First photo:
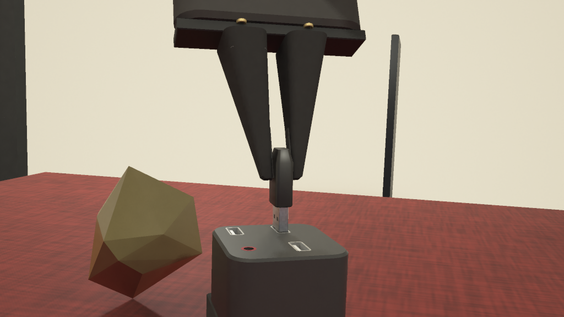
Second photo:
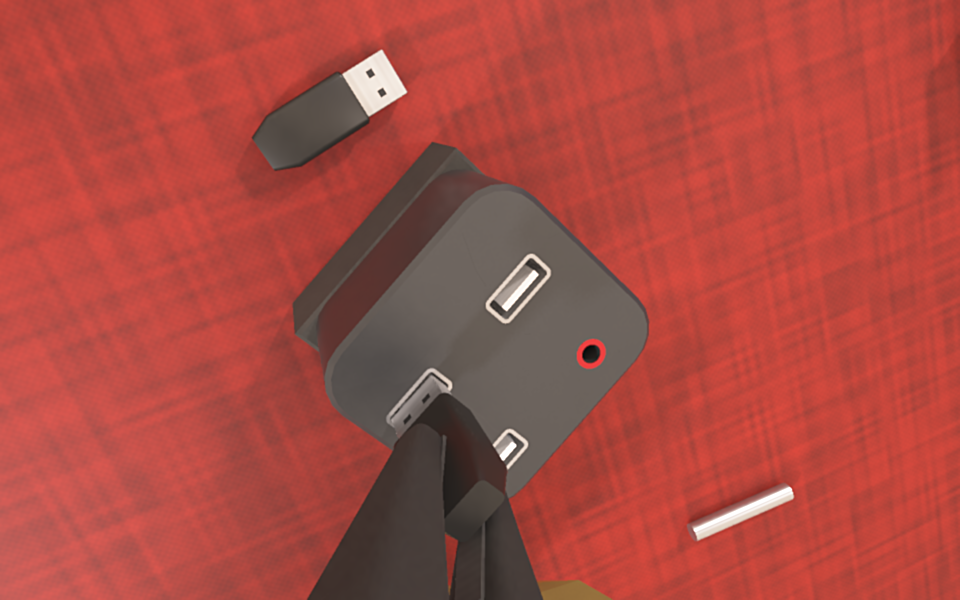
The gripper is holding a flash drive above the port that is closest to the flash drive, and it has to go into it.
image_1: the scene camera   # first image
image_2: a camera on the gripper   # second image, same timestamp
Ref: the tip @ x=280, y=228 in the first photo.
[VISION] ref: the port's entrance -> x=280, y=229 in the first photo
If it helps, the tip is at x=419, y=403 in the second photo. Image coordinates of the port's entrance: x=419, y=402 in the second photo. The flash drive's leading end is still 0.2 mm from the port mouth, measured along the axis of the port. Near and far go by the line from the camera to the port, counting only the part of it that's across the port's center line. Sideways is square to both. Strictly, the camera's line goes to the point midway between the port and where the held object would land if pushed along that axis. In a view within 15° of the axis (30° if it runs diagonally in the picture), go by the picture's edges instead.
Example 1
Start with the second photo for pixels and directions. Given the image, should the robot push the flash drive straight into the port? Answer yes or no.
Yes. It's lined up and straight, so slide it straight in.
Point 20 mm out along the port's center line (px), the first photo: x=281, y=188
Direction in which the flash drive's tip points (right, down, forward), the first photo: [-0.02, 0.99, 0.12]
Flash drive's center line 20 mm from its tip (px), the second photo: x=442, y=450
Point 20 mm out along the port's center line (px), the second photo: x=441, y=448
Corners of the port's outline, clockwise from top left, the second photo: x=430, y=370, x=449, y=385, x=408, y=433, x=388, y=419
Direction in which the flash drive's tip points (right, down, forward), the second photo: [-0.28, -0.27, 0.92]
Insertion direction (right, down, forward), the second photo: [-0.27, -0.26, 0.93]
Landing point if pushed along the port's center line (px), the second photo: x=419, y=402
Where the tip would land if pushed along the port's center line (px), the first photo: x=280, y=229

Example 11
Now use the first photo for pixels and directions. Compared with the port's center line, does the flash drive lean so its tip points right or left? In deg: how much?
1 degree right
